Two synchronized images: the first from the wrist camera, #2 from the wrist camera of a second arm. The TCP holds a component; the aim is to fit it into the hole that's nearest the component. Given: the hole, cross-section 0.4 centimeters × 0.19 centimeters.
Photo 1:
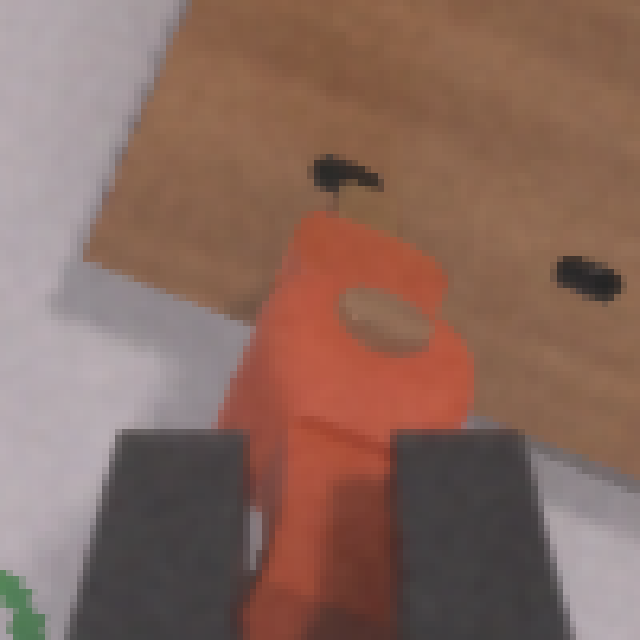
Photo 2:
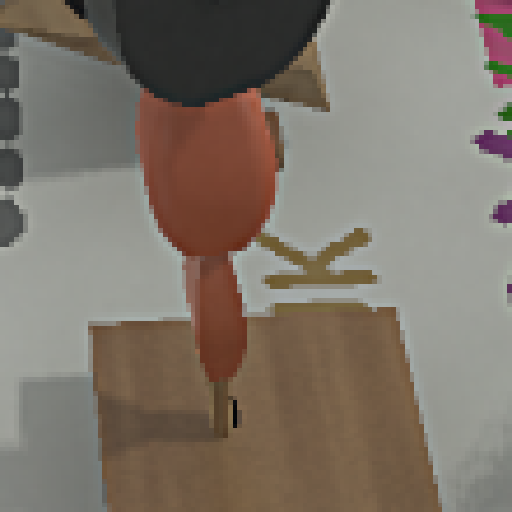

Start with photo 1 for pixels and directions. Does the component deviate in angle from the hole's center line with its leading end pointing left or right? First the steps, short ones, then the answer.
Leading end at (369, 200)
30 mm back along its center line: (337, 456)
If it were straight, that would be at (393, 447)
The difference has a component of 56.7 px left
At about 23.2 px/mm, that's 56.7 / 23.2 = 2.4 mm
Its tail end leans asin(2.4 / 30) = 5° that way, so its leading end points right
Final answer: Right
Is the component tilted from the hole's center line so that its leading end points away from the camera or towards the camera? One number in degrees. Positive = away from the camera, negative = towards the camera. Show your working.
If it were straight, the component would be seen about 21° from end-on
It's seen about 22° from end-on
Its tail end leans 22 - 21 = 1° away from the camera, so its leading end points towards the camera
Final answer: -1
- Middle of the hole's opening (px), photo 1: (346, 180)
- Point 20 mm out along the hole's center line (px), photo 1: (357, 326)
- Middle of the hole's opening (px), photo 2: (226, 412)
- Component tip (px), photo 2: (221, 423)
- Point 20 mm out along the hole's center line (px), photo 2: (228, 214)
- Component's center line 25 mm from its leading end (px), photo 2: (206, 158)
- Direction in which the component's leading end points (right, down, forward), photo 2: [0.01, 0.70, 0.71]
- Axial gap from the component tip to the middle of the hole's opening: 0.3 mm
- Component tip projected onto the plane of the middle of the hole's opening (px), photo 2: (221, 426)
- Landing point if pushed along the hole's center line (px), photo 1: (368, 199)
